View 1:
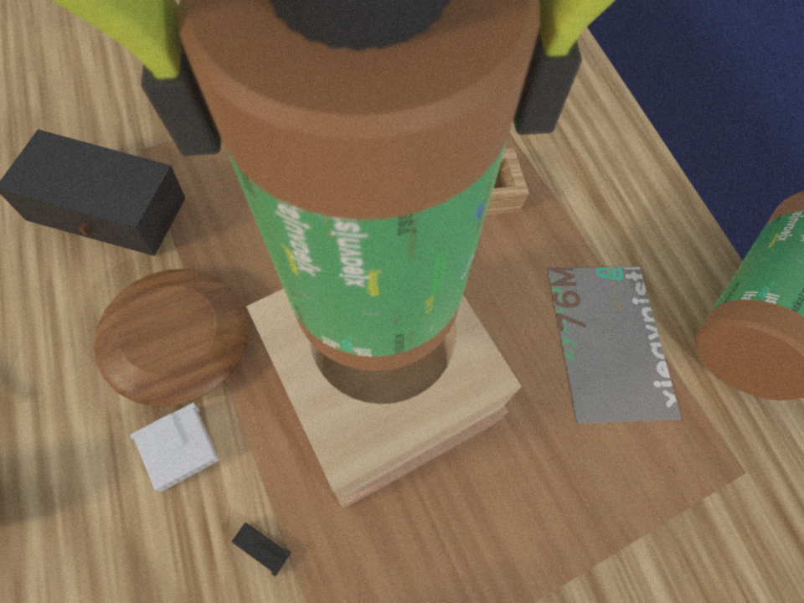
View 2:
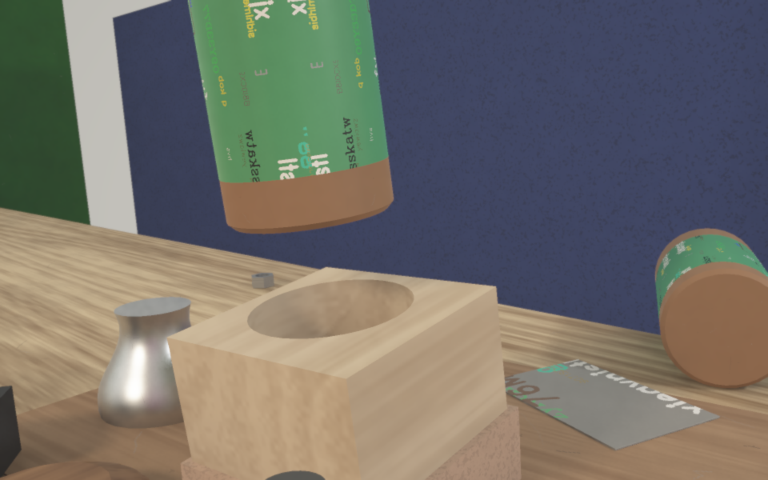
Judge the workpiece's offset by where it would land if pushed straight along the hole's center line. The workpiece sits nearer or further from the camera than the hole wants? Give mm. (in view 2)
Further, 2.0 mm.
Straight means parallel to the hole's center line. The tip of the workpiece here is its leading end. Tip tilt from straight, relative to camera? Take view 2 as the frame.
2.5° toward the camera.
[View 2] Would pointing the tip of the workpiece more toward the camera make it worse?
Yes
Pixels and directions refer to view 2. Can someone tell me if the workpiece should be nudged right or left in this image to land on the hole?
It should be nudged right.
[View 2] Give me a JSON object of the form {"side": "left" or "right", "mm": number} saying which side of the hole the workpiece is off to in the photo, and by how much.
{"side": "left", "mm": 1.8}
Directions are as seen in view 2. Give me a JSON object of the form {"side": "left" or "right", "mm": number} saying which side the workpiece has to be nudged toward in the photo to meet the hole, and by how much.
{"side": "right", "mm": 1.8}
